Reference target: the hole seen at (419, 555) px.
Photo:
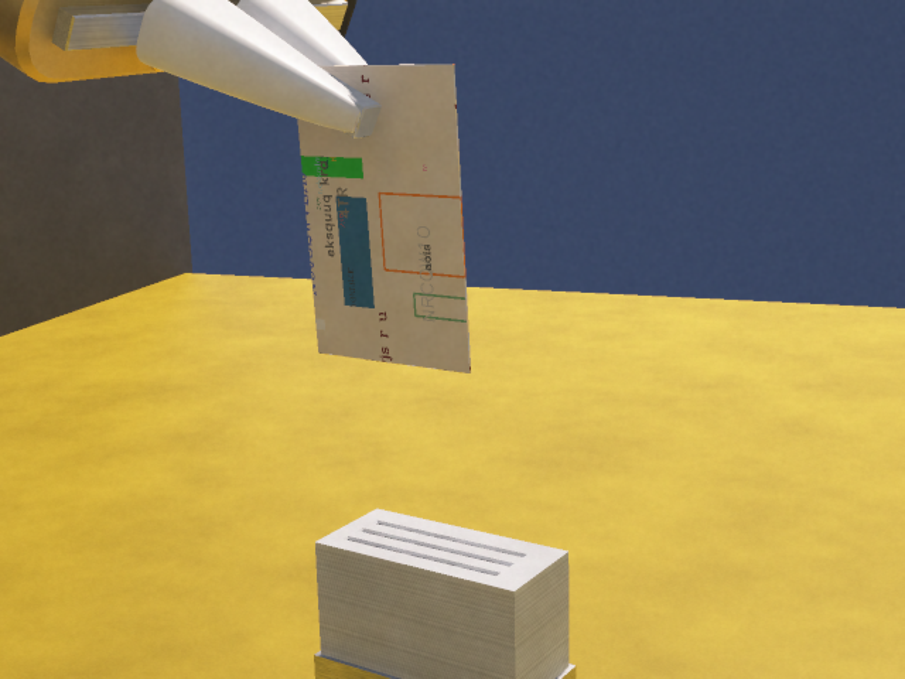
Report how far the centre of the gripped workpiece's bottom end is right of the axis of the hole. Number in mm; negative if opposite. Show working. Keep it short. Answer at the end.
Tip at (392, 362), hole at (419, 555)
Gap along the axis ≈ 58.7 mm
Pushed straight in, it lands at (398, 549)
Its miss has a component of 20.0 px left
Scale that way ≈ 3.3 px/mm
Offset = 20.0 / 3.3 = 6.1 mm
Final answer: -6.1
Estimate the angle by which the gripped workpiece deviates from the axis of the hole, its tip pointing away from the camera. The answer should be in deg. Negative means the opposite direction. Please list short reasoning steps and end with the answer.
If it were straight, the gripped workpiece would be seen about 75° from end-on
It's seen about 73° from end-on
Its back end leans 75 - 73 = 2° toward the camera, so its tip points away from the camera
Final answer: 2
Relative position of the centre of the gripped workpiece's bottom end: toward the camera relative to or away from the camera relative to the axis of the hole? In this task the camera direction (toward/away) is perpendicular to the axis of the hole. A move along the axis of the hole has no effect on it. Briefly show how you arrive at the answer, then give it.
Tip at (392, 362), hole at (419, 555)
Gap along the axis ≈ 58.7 mm
Pushed straight in, it lands at (398, 549)
Its miss has a component of 6.9 px away from the camera
Scale that way ≈ 1.31 px/mm
Offset = 6.9 / 1.31 = 5.3 mm
Final answer: Away
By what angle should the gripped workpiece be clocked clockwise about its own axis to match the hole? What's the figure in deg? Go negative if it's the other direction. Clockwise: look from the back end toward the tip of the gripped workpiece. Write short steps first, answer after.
Across its tip, its midline runs from (322, 353) to (466, 373)
Matched to the hole, that would run from (323, 353) to (465, 373)
So it's rolled about 1° counterclockwise
Final answer: 1
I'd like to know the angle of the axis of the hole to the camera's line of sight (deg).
67°
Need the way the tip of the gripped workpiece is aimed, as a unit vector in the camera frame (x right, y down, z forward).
[0.06, 0.96, 0.28]
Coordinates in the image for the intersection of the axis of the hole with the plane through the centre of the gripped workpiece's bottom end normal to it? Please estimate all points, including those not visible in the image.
(413, 366)
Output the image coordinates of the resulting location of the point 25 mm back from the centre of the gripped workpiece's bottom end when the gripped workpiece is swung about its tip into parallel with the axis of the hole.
(389, 279)
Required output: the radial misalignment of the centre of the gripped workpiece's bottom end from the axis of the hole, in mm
8.0 mm
